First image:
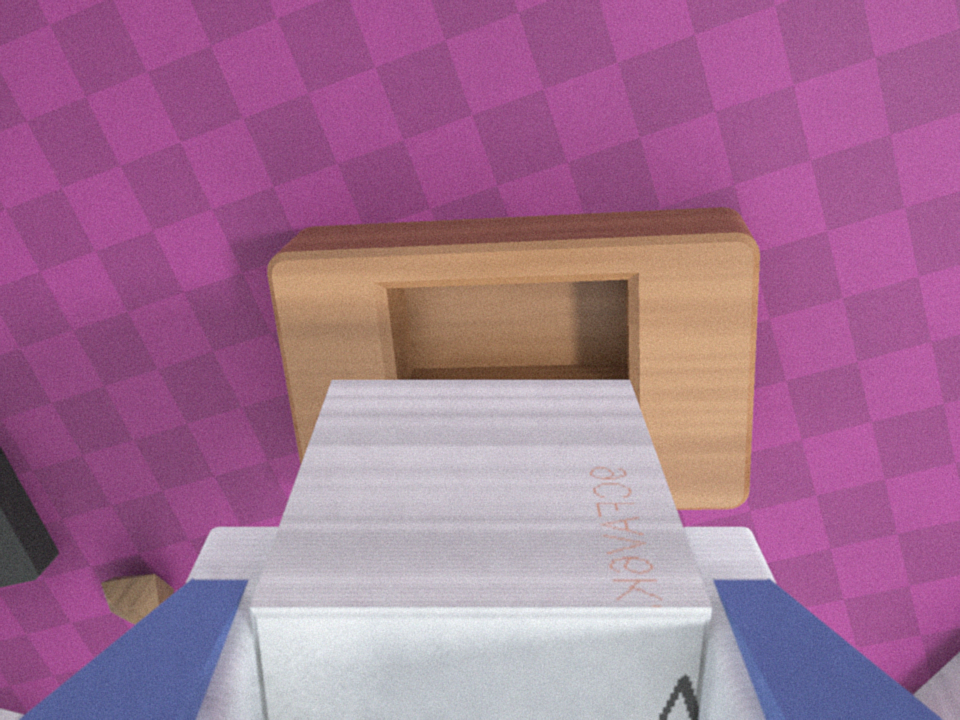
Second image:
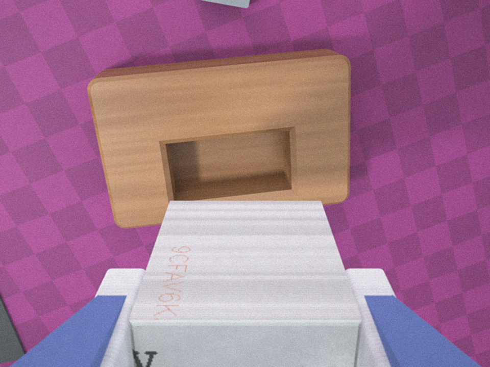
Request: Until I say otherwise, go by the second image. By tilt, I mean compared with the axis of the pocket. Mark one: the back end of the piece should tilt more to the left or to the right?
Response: right
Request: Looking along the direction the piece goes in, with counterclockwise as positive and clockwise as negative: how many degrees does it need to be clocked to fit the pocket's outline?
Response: 4°
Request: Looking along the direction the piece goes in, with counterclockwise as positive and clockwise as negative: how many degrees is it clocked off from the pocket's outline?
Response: -4°
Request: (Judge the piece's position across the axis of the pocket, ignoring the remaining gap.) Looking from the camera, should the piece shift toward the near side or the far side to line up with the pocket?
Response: Near side
